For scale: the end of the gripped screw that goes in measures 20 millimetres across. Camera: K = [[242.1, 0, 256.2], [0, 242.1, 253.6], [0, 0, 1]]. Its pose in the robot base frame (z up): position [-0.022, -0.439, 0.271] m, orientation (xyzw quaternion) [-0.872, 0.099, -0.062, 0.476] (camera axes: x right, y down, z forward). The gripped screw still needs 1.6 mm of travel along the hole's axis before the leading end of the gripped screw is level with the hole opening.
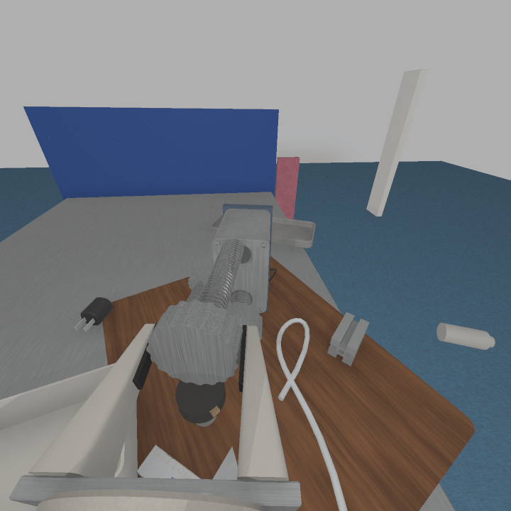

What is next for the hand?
Swing the gripped screw's rear end 3° right, pivoting on its tip. Move the gripped screw 7.4 mm right and 9.1 mm away from the camera. Then push it straight in.
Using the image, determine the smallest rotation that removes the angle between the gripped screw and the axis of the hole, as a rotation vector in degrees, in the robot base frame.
[1, 0, 3]
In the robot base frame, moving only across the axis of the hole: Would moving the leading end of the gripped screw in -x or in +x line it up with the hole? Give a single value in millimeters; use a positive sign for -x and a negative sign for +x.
-4.9
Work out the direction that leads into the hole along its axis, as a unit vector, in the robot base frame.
[0.29, 0.96, 0.00]
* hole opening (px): (239, 255)
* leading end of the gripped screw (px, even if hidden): (233, 246)
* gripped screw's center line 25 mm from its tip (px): (228, 261)
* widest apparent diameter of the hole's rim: 22 px
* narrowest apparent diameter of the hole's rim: 18 px
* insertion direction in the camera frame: [0.06, -0.54, 0.84]
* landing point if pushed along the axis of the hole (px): (234, 246)
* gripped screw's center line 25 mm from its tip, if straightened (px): (229, 262)
